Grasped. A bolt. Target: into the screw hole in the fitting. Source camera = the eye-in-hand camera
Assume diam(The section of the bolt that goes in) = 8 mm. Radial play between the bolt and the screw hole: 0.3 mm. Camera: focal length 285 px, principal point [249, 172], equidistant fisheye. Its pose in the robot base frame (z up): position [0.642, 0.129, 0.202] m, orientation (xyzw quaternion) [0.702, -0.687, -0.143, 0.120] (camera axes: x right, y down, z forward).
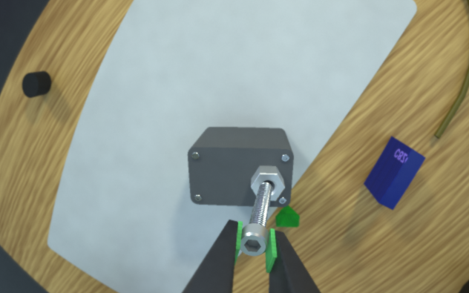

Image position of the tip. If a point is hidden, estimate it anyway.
[265, 188]
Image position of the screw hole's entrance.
[267, 187]
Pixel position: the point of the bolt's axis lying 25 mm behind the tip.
[260, 210]
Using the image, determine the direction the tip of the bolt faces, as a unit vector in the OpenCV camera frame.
[0.15, -0.39, 0.91]
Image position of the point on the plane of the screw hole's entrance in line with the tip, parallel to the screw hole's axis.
[265, 184]
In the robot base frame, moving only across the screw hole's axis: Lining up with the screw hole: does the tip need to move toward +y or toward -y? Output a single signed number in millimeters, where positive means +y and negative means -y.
-1.5
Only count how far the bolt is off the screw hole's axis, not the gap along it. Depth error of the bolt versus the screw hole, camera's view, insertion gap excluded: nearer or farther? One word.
nearer
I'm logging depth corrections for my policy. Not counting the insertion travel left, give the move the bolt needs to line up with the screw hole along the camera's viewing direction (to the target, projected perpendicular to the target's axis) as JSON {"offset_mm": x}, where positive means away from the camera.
{"offset_mm": 2.3}
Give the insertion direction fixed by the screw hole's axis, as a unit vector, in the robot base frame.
[0.00, 0.00, -1.00]
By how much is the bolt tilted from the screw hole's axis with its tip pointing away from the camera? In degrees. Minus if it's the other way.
-1
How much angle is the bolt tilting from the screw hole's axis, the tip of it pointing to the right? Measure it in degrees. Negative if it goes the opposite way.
+7
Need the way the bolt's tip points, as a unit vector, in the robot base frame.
[0.03, -0.11, -0.99]
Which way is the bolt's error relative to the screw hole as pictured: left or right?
Left
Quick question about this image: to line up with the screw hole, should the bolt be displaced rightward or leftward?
It should be displaced rightward.
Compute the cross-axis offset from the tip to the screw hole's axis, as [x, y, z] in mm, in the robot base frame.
[-2.2, -1.5, 0.0]
